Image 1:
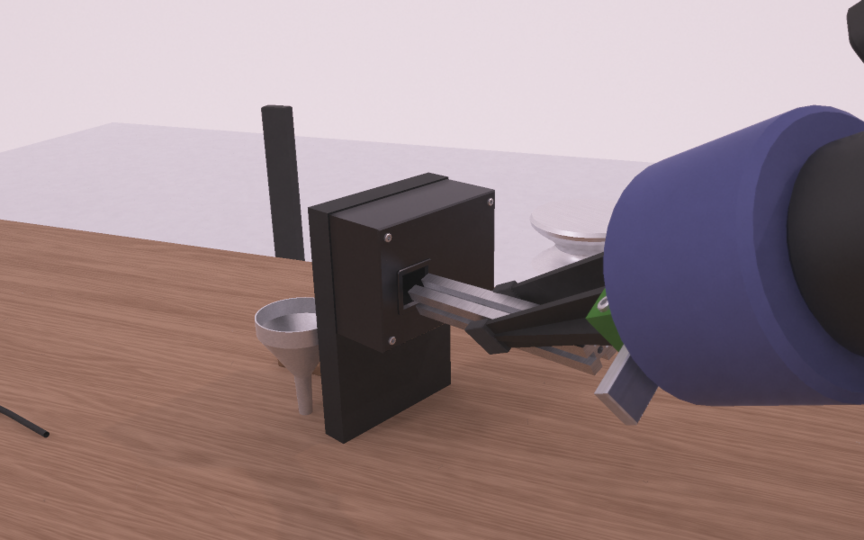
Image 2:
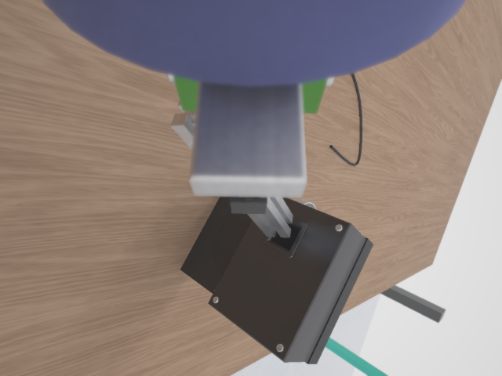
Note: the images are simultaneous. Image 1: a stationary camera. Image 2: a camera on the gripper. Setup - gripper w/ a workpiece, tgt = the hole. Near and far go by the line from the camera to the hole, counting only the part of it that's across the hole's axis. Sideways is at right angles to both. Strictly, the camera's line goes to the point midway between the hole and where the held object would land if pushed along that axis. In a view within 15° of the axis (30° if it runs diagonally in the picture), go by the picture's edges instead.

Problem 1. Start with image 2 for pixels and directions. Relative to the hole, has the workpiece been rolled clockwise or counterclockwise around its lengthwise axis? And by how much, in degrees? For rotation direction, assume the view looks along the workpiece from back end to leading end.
Counterclockwise, 23°
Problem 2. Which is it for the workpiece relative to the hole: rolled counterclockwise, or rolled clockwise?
Counterclockwise
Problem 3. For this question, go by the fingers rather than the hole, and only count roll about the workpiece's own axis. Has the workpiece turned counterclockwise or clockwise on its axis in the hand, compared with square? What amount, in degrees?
Clockwise, 8°
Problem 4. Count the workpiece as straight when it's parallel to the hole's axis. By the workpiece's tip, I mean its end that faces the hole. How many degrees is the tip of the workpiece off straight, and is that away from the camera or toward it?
5°, away from the camera
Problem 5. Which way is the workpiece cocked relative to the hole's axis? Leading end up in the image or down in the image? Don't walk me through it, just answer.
Down
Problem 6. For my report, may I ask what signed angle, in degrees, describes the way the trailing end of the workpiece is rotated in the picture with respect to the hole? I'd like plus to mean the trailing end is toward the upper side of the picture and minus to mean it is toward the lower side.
+9°
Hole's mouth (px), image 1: (416,287)
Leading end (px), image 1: (424,293)
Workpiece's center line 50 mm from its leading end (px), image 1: (491,315)
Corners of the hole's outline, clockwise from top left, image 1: (404,277), (426,268), (427,296), (405,306)
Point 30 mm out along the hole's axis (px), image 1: (460,302)
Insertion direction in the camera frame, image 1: [-0.73, -0.24, 0.64]
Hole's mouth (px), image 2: (284,233)
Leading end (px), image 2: (279,226)
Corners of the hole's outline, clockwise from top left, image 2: (280,218), (300,227), (288,249), (269,239)
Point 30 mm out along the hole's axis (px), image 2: (262,219)
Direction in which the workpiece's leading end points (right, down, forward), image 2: [0.34, 0.47, 0.82]
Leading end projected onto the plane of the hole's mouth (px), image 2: (285,229)
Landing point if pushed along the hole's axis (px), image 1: (412,289)
